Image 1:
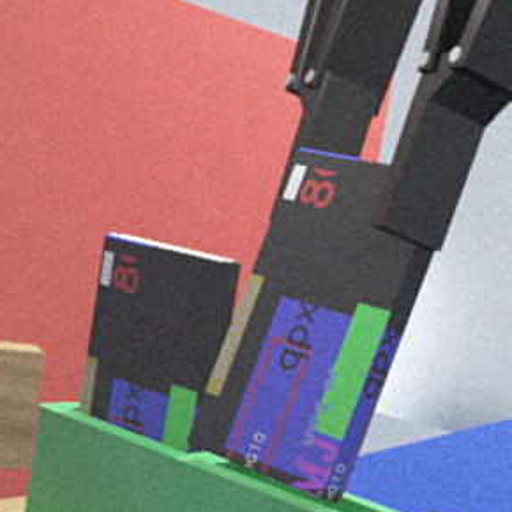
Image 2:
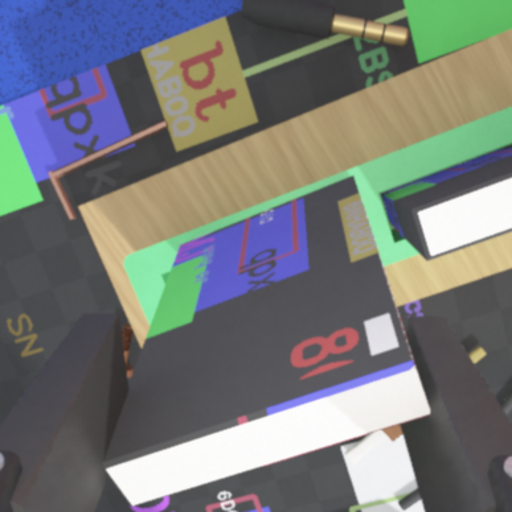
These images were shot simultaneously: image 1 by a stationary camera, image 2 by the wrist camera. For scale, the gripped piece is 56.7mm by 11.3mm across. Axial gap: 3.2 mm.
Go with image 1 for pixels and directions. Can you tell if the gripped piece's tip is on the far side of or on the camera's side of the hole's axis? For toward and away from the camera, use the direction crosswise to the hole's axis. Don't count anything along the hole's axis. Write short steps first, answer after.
Tip at (259, 472), hole at (299, 488)
Gap along the axis ≈ 3.2 mm
Pushed straight in, it lands at (258, 482)
Its miss has a component of 1.8 px towards the camera
Scale that way ≈ 0.76 px/mm
Offset = 1.8 / 0.76 = 2.4 mm
So: camera's side
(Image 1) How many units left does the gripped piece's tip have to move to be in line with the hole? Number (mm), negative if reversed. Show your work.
Tip at (259, 472), hole at (299, 488)
Gap along the axis ≈ 3.2 mm
Pushed straight in, it lands at (258, 482)
Its miss has a component of 41.1 px left
Scale that way ≈ 3.16 px/mm
Offset = 41.1 / 3.16 = 13.0 mm
So: -13.0
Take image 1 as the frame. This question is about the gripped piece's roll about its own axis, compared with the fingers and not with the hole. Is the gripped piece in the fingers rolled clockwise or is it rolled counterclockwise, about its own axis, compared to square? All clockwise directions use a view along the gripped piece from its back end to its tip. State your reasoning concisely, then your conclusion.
Across its tip, its midline runs from (196, 447) to (328, 501)
Square in the fingers, that would run from (220, 455) to (304, 492)
So it's rolled about 23° counterclockwise
So: counterclockwise
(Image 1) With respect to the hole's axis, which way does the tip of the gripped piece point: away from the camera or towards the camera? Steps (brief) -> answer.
If it were straight, the gripped piece would be seen about 77° from end-on
It's seen about 88° from end-on
Its back end leans 88 - 77 = 11° away from the camera, so its tip points towards the camera
So: towards
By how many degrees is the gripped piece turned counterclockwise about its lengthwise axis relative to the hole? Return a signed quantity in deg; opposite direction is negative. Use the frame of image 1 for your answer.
1
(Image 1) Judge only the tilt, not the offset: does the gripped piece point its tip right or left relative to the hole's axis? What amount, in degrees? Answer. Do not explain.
11 deg left
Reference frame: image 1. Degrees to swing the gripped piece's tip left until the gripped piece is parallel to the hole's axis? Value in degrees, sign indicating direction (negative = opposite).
-11
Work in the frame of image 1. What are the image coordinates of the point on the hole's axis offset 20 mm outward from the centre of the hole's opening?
(310, 427)
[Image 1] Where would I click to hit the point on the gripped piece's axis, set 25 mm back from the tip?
(288, 399)
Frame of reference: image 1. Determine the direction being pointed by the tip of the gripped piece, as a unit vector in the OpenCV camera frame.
[-0.36, 0.93, -0.04]
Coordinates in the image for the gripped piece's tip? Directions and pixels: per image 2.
(271, 226)
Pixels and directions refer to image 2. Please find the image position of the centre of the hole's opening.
(257, 265)
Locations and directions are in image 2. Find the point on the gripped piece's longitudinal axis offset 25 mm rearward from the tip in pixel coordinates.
(269, 258)
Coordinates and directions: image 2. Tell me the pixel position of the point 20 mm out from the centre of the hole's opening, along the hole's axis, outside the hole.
(249, 275)
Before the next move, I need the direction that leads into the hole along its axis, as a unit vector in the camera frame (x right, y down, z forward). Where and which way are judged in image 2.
[0.09, -0.31, 0.95]
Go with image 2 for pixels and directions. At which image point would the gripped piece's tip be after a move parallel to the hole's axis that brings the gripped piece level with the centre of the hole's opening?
(272, 225)
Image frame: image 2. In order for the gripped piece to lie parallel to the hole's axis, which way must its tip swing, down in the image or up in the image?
down
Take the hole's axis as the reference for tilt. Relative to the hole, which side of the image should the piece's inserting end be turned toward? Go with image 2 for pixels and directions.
Right
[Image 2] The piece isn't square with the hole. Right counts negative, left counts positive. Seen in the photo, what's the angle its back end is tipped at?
-4°
